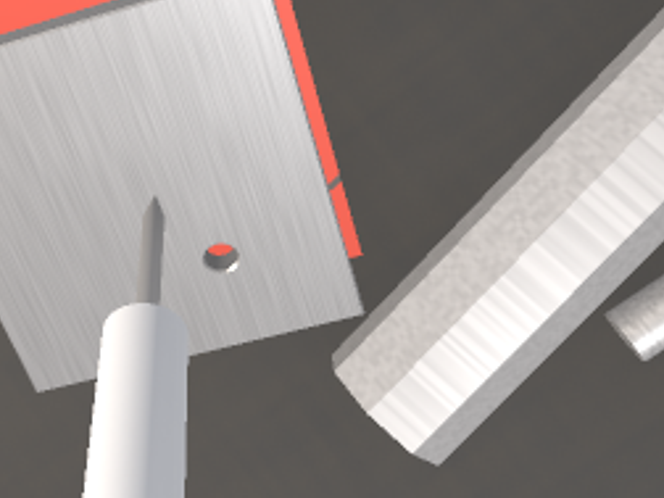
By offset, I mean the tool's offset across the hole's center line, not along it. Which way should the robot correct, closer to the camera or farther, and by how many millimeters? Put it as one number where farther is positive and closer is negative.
+14.1 mm
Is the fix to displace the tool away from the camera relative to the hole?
Yes
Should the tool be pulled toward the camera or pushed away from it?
pushed
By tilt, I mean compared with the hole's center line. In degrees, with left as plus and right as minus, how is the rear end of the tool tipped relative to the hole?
+3°
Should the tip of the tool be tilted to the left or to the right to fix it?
The tip should be tilted to the left.
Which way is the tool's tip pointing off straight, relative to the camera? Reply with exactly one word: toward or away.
toward
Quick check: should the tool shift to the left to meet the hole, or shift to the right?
It should shift to the right.
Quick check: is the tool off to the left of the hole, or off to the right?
It's off to the left.
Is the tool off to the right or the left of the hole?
It's off to the left.
